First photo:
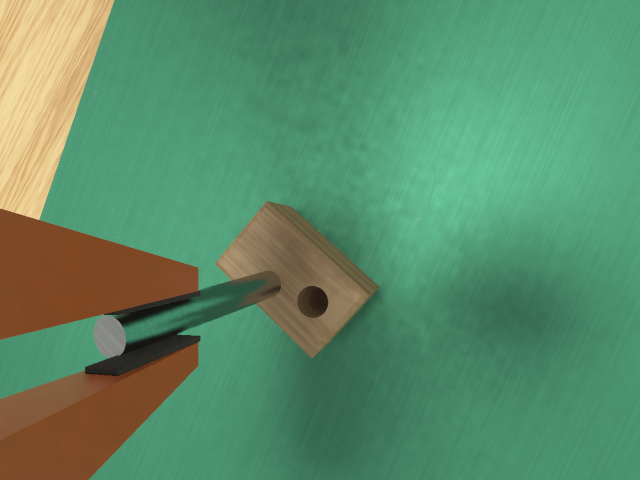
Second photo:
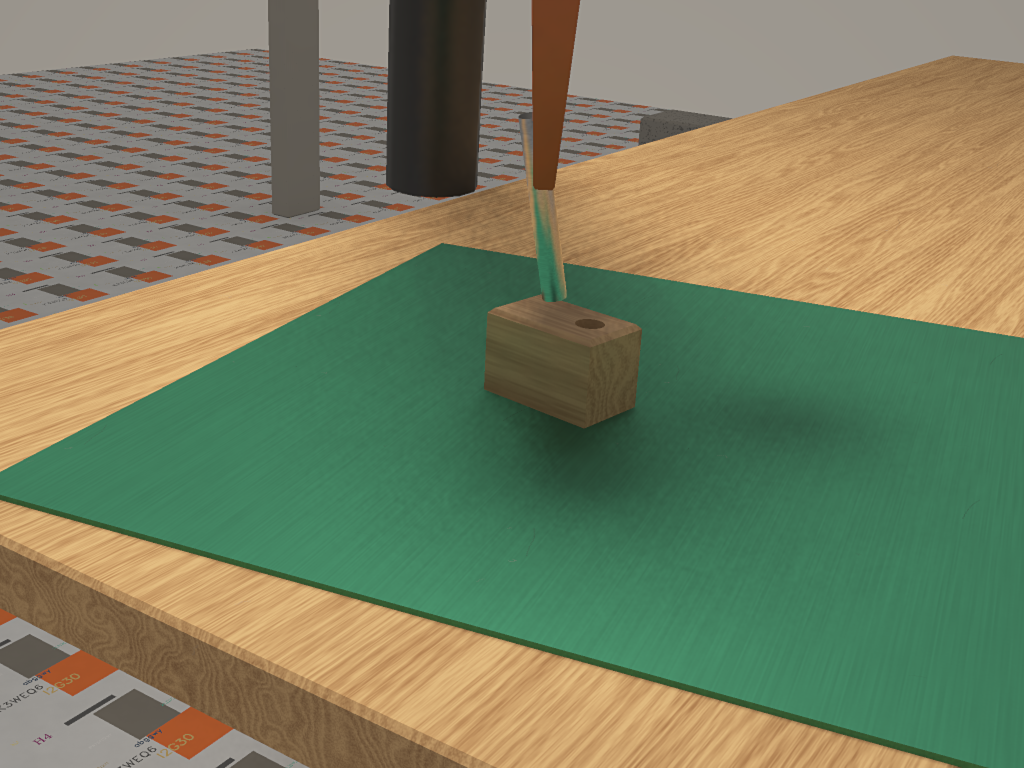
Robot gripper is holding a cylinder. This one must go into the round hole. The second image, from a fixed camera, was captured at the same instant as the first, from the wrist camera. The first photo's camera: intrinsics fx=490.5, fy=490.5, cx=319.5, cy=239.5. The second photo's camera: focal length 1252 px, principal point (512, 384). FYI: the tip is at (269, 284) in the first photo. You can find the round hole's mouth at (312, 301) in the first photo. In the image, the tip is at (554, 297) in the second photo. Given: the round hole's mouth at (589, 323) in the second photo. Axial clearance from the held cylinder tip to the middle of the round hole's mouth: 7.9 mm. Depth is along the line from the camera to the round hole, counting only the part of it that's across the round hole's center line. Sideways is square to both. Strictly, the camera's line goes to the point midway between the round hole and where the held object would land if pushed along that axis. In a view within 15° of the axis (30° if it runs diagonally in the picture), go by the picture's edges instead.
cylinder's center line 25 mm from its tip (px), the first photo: (229, 297)
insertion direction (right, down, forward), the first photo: [0.23, 0.00, 0.97]
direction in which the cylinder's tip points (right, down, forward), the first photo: [0.40, -0.08, 0.91]
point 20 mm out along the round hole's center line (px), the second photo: (593, 274)
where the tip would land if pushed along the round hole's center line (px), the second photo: (553, 316)
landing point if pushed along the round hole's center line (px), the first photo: (276, 282)
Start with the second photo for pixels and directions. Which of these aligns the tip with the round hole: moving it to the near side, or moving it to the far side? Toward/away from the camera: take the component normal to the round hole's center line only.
near side
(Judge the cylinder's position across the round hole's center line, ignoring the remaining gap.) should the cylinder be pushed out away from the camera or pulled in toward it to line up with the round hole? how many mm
pulled in toward the camera, 6.1 mm
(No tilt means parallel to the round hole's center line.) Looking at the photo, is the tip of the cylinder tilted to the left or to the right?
To the right.
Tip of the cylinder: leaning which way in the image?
Right
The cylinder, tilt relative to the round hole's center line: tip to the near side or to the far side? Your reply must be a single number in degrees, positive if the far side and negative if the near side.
+5
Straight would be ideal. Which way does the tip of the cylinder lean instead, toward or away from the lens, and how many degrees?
Away from the lens, 5°
